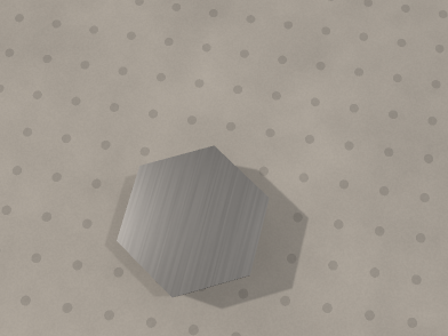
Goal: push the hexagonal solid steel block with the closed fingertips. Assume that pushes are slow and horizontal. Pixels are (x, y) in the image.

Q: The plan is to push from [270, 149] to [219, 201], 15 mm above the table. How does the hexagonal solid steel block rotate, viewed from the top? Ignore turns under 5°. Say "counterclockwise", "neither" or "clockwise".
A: neither
